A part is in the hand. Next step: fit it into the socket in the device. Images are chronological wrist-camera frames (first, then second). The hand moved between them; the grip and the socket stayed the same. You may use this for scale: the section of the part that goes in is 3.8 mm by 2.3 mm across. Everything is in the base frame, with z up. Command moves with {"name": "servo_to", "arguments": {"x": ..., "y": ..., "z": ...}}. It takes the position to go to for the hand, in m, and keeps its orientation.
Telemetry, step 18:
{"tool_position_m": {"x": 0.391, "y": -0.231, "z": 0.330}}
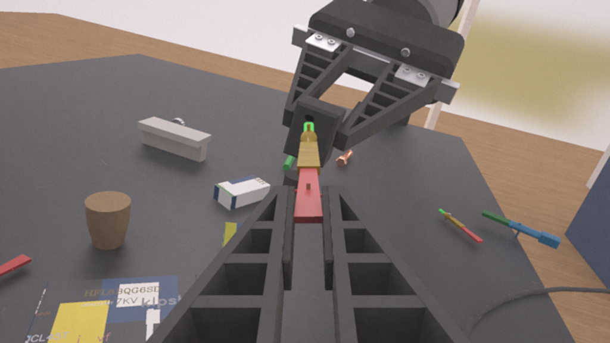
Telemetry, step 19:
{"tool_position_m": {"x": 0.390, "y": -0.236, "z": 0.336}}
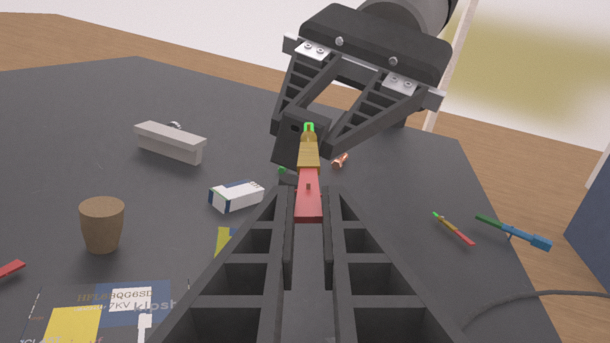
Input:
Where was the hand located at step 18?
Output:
{"x": 0.391, "y": -0.231, "z": 0.330}
